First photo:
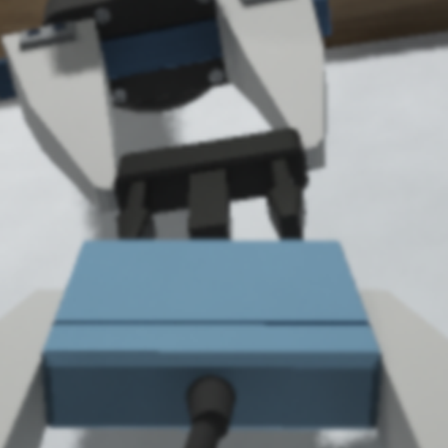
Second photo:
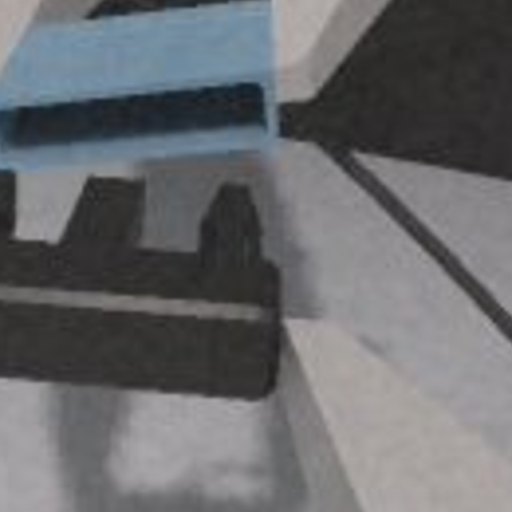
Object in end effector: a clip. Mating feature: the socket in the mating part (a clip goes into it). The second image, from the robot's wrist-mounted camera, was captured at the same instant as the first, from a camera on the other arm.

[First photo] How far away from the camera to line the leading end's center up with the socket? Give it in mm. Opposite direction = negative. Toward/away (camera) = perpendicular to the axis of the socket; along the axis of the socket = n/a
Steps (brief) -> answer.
The first photo: leading end at [210, 244], socket at [210, 272]
The second photo: leading end at [116, 202], socket at [128, 123]
Let g be the gap along the axis, d the offset away from the first photo's camera, and s the offset to the right in the first photo
s ≈ -0.1 mm
In the first photo it looks 4.9 mm out along the axis: 0.39 g - 0.92 d = 4.9
In the second photo it looks 9.5 mm out along the axis: 0.37 g + 0.86 d + 0.35 s = 9.5
Solving: g = 19.2 mm, d = 2.8 mm
Final answer: -2.8

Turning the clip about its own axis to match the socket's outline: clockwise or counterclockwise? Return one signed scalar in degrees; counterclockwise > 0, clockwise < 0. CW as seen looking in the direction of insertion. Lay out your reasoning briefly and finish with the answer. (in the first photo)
Across its leading end, its midline runs from [121, 257] to [301, 230]
Matched to the socket, that would run from [119, 244] to [301, 244]
So it's rolled about 9° clockwise
Final answer: +9

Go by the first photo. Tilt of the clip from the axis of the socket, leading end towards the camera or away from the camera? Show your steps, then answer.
Leading end at [210, 244]
30 mm back along its center line: [210, 178]
If it were straight, that would be at [210, 190]
The difference has a component of 13.0 px towards the camera
At about 4.69 px/mm, that's 13.0 / 4.69 = 2.8 mm
Its back end leans asin(2.8 / 30) = 5° that way, so its leading end points away from the camera
Final answer: away

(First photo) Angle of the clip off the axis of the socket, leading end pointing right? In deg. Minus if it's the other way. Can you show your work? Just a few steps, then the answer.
Leading end at [210, 244]
30 mm back along its center line: [210, 178]
If it were straight, that would be at [210, 190]
The difference has a component of 0.0 px right
At about 4.9 px/mm, that's 0.0 / 4.9 = 0.0 mm
Its back end leans asin(0.0 / 30) = 0° that way
Final answer: 0
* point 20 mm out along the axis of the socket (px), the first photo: [210, 226]
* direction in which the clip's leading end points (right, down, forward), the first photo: [-0.02, 0.46, -0.89]
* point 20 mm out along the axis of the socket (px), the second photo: [112, 182]
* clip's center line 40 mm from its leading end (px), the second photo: [66, 341]
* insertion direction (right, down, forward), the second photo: [0.16, -0.43, 0.89]
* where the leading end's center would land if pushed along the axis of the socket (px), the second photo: [131, 143]
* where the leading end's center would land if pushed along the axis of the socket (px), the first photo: [210, 289]

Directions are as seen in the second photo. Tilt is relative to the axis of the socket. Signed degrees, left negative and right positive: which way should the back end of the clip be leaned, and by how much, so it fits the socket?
+2°

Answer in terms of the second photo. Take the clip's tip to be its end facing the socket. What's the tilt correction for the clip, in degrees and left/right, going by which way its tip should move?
2° left
